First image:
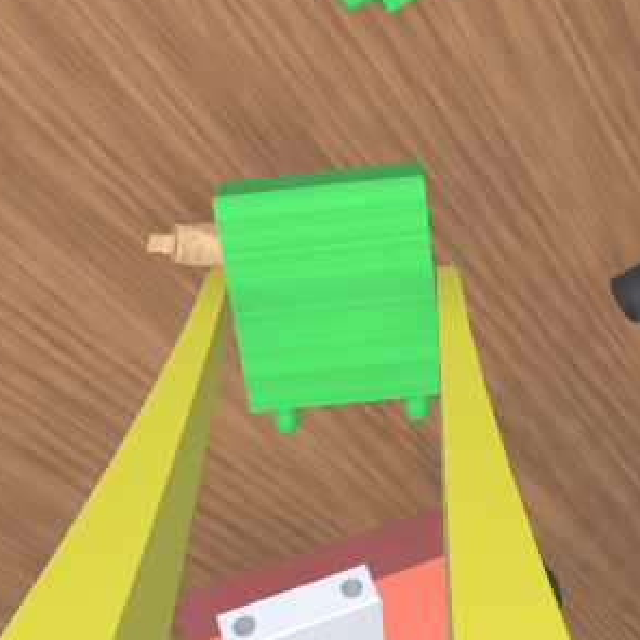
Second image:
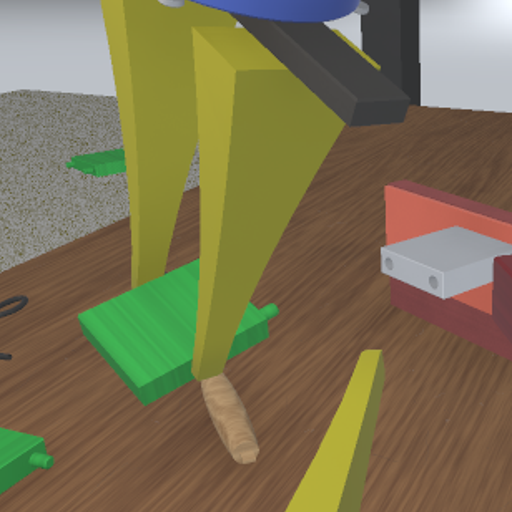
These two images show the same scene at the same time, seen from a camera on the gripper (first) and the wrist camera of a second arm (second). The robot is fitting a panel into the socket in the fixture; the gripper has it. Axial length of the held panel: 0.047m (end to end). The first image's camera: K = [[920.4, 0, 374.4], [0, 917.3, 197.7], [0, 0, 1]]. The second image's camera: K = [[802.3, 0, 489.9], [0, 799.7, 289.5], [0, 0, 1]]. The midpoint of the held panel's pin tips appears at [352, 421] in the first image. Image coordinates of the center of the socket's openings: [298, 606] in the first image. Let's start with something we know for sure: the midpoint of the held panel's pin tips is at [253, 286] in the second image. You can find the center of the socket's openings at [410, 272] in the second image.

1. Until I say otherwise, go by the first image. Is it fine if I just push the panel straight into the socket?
No. Swing the panel's back end 2.1° right and 11.5° closer to the camera, pivoting on its tip. Twist it 19.4° counterclockwise, as seen from its back end. Move the panel 14.3 mm left and 2.3 mm farther from the camera. Then push it straight in.
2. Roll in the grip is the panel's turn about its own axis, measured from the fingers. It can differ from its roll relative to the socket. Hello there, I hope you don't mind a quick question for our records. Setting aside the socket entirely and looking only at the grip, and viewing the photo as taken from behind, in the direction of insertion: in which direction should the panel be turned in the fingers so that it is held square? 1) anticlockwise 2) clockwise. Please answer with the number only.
2
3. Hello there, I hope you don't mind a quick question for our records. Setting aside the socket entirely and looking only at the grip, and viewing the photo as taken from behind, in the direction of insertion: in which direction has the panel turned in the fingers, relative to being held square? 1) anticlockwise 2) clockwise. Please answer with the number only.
1
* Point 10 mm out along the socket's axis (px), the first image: [294, 575]
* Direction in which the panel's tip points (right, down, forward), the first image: [0.11, 0.94, 0.33]
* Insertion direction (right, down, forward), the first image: [0.05, 0.86, 0.51]
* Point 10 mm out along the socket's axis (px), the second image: [388, 280]
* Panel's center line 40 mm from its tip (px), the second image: [132, 348]
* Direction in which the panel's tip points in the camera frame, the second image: [0.69, -0.44, 0.57]
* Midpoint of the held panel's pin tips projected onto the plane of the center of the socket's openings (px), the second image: [385, 248]
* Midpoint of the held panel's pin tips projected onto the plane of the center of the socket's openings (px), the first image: [367, 605]
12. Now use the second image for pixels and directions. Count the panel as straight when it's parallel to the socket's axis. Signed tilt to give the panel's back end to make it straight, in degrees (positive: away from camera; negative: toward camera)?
-5.6°
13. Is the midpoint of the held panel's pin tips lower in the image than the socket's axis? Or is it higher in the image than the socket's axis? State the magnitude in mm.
Higher, 10.7 mm
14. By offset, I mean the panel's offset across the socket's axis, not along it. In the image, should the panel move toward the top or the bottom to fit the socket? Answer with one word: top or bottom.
bottom
